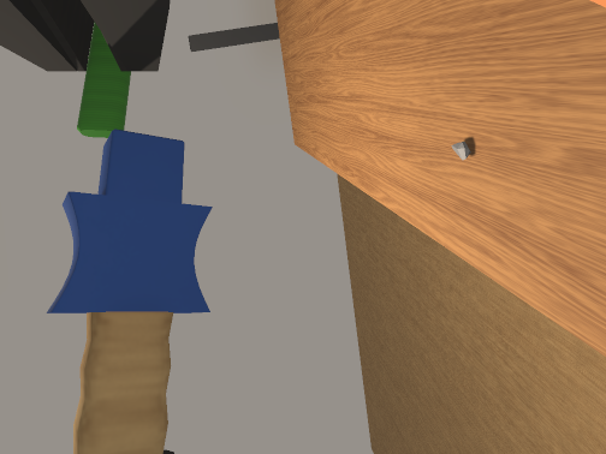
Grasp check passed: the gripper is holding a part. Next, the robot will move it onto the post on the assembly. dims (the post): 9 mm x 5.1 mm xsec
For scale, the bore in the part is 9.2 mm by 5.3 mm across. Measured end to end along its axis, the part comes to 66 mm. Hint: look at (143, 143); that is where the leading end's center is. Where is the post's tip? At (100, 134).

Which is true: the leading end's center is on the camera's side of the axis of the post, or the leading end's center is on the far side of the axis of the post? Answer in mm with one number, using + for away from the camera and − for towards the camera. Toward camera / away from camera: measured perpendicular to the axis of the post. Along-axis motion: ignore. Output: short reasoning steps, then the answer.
Leading end at (143, 143), post at (100, 134)
Gap along the axis ≈ 3.0 mm
Pushed straight on, it lands at (145, 128)
Its miss has a component of 10.6 px towards the camera
Scale that way ≈ 2.04 px/mm
Offset = 10.6 / 2.04 = 5.2 mm
So: -5.2
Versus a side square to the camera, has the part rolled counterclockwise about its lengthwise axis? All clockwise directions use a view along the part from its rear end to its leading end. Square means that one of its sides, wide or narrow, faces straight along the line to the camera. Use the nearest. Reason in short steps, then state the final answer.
Across its leading end, its midline runs from (107, 137) to (177, 148)
Square to the camera, that would run from (107, 140) to (179, 146)
So it's rolled about 13° clockwise
So: No
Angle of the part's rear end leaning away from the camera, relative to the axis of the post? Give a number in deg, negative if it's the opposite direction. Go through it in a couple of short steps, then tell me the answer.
If it were straight, the part would be seen about 68° from end-on
It's seen about 68° from end-on
Its rear end leans 68 - 68 = 0°
So: 0
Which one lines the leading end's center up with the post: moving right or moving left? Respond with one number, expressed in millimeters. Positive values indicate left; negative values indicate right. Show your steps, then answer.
Leading end at (143, 143), post at (100, 134)
Gap along the axis ≈ 3.0 mm
Pushed straight on, it lands at (145, 128)
Its miss has a component of 44.2 px right
Scale that way ≈ 5.32 px/mm
Offset = 44.2 / 5.32 = 8.3 mm
So: 8.3
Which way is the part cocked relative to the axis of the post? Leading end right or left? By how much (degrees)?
Left, 1°
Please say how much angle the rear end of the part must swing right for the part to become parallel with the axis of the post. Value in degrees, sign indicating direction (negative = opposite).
-1
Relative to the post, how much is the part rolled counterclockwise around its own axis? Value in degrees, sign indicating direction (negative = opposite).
-21
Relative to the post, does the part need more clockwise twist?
No.
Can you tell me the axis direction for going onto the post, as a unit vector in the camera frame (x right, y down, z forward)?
[0.00, -0.92, 0.38]
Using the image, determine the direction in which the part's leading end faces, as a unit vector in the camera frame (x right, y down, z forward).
[-0.01, -0.93, 0.36]
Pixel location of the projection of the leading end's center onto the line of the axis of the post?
(98, 148)
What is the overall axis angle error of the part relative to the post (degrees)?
1°
